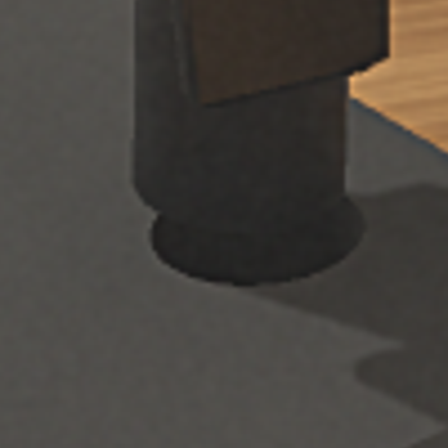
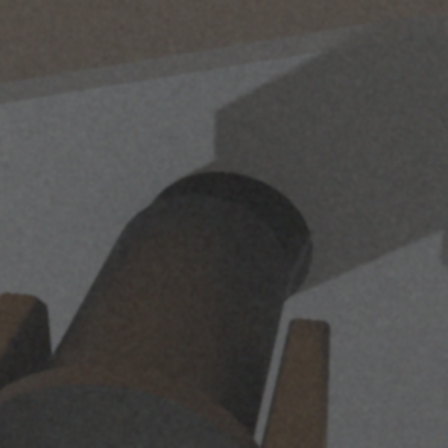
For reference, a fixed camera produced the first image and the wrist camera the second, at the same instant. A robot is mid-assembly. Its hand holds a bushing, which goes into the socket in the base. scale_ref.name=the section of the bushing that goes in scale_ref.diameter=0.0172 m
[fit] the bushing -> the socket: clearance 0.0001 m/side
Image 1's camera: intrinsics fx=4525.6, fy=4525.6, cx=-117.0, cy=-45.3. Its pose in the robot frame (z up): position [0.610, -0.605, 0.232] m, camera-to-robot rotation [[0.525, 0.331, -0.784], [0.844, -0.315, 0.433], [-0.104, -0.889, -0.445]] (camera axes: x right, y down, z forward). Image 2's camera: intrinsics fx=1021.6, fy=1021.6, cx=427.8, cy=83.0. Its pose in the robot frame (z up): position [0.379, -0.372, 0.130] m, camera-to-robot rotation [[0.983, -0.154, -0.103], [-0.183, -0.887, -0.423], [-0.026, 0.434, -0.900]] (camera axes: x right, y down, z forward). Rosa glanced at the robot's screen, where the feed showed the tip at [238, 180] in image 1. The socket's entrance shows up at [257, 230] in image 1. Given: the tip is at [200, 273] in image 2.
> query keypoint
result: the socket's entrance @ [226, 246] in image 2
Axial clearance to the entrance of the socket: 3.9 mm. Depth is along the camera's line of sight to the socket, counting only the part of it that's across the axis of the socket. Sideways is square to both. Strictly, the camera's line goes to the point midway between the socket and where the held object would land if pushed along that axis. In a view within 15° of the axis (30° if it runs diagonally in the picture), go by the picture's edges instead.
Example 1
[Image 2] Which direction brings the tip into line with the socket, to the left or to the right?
Right
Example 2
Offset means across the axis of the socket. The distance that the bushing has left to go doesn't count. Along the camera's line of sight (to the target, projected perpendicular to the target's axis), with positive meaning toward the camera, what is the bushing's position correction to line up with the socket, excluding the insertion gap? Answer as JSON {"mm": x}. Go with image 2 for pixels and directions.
{"mm": 1}
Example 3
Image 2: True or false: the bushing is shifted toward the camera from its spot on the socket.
False
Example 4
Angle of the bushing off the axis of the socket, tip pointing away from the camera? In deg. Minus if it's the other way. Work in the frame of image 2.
5
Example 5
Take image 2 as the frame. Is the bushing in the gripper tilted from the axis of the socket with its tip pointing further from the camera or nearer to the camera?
Further
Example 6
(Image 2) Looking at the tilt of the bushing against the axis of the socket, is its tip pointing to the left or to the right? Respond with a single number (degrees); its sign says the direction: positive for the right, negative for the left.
0
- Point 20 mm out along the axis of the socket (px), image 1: [240, 12]
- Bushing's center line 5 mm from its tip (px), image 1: [240, 126]
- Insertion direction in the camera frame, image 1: [0.10, 0.89, 0.45]
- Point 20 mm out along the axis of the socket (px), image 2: [177, 384]
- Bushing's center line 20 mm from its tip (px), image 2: [150, 406]
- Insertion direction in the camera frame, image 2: [0.03, -0.43, 0.90]
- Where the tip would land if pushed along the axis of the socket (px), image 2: [209, 249]
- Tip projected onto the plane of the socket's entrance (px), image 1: [241, 221]
